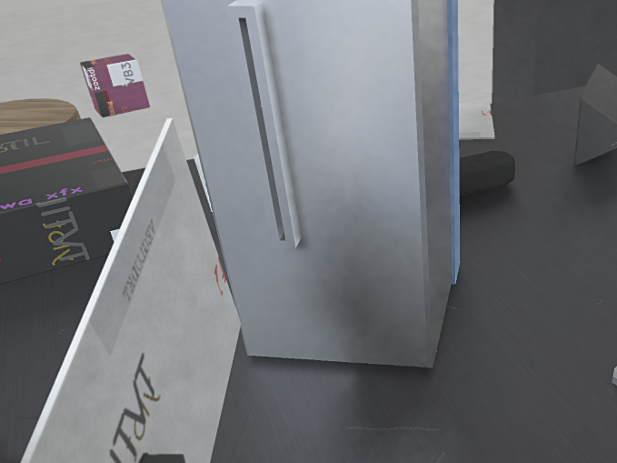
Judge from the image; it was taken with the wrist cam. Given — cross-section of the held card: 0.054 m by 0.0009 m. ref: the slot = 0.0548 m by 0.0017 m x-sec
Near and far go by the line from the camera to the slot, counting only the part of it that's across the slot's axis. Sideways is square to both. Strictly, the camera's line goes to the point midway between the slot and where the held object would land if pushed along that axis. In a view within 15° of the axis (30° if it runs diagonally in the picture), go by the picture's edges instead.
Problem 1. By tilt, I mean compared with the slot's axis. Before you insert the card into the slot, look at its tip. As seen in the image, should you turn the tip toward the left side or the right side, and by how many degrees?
The right side, 15 degrees
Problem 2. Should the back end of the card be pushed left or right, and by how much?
Left, 15°
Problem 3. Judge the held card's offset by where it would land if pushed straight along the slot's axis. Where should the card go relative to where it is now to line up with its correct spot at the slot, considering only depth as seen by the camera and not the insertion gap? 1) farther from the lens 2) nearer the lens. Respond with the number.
2
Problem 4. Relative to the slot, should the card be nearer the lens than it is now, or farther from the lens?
Nearer
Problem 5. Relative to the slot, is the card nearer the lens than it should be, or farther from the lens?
Farther
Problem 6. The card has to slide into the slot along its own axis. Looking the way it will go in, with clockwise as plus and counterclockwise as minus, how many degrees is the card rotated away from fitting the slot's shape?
+2°
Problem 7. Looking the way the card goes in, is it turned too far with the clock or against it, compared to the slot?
With it
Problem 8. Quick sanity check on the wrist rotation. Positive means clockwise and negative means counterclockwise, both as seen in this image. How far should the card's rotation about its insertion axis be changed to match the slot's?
-2°
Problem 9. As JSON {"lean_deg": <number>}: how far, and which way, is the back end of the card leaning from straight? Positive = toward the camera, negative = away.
{"lean_deg": -3}
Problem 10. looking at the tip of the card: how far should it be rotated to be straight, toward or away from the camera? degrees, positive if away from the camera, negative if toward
+3°
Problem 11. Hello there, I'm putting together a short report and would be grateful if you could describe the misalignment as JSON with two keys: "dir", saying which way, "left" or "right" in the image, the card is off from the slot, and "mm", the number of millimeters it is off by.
{"dir": "right", "mm": 4.0}
